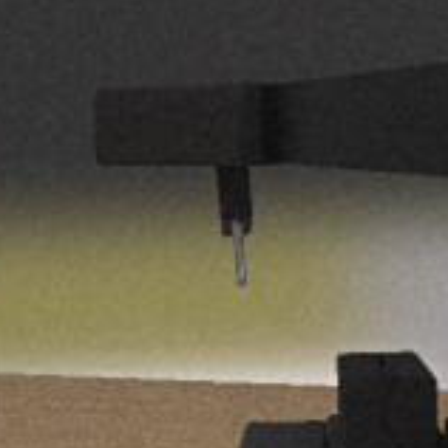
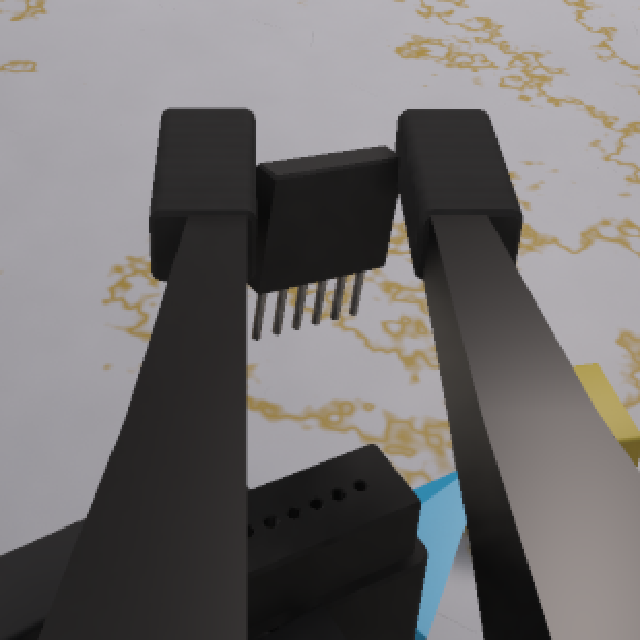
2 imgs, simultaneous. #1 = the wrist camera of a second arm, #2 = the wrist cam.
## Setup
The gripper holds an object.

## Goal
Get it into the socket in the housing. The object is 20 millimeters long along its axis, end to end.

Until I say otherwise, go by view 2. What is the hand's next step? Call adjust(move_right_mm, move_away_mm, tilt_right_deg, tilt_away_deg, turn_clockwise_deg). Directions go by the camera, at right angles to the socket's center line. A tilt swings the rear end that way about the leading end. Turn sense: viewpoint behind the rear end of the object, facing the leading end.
adjust(1.6, -17.0, -4, -7, 4)
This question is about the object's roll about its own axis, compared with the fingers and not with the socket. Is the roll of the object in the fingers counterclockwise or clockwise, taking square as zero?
Counterclockwise
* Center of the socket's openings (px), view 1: [382, 363]
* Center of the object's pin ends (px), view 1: [242, 282]
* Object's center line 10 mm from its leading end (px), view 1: [233, 196]
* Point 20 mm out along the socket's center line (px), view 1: [376, 176]
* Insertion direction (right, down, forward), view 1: [0.03, 1.00, -0.01]
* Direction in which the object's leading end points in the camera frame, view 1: [0.10, 0.99, -0.14]
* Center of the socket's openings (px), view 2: [305, 507]
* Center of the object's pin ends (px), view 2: [305, 324]
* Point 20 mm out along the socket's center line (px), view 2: [319, 349]
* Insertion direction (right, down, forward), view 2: [-0.07, 0.88, 0.46]
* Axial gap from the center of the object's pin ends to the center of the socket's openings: 8.6 mm
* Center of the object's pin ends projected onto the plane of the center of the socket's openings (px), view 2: [300, 386]
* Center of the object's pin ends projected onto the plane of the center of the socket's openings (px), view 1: [244, 358]
